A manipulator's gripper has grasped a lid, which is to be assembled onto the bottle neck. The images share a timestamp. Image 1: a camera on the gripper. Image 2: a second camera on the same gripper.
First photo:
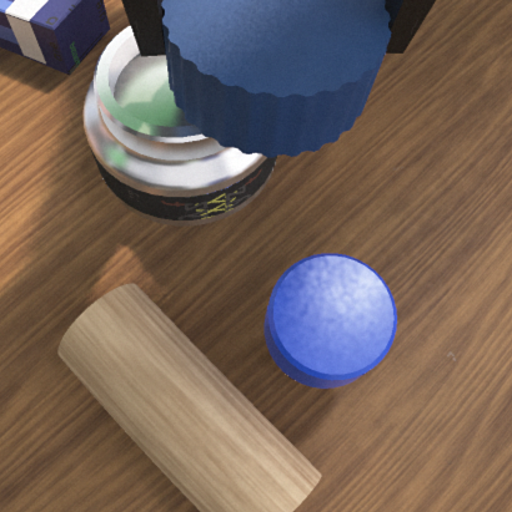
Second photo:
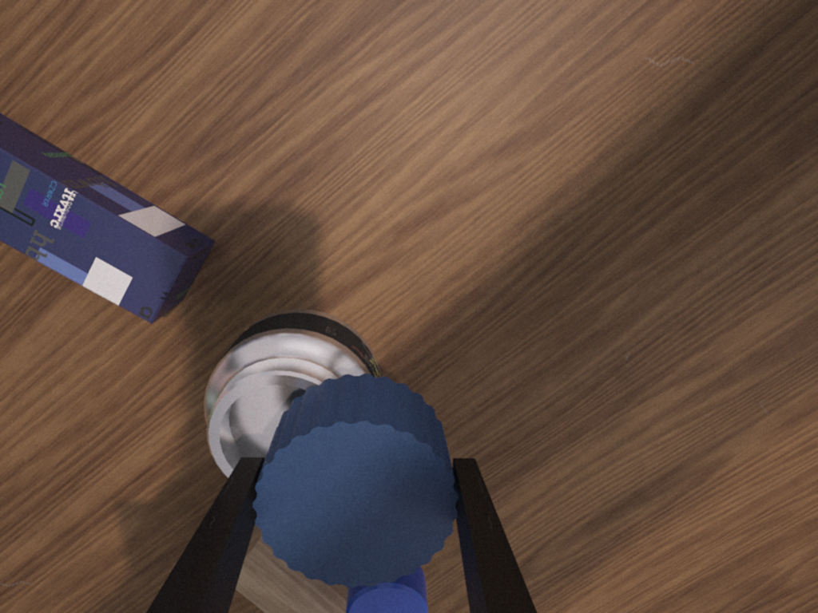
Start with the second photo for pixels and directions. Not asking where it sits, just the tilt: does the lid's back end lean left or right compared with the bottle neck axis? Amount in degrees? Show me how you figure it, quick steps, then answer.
Leading end at [360, 450]
20 mm back along its center line: [357, 499]
If it were straight, that would be at [356, 498]
The difference has a component of 1.5 px right
At about 3.98 px/mm, that's 1.5 / 3.98 = 0.4 mm
Its back end leans asin(0.4 / 20) = 1° that way, so its leading end points left
=> Right, 1°
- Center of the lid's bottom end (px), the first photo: [269, 72]
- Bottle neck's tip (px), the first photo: [178, 68]
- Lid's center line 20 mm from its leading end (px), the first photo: [276, 18]
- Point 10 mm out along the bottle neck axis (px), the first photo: [175, 42]
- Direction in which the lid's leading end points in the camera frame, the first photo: [-0.02, 0.28, 0.96]
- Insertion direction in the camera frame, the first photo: [0.00, 0.28, 0.96]
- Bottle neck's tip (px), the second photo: [282, 440]
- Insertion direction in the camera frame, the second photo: [-0.02, -0.31, 0.95]
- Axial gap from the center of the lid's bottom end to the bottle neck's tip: 0.6 mm
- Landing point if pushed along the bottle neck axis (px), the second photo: [360, 449]
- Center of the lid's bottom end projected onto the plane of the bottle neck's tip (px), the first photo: [269, 74]
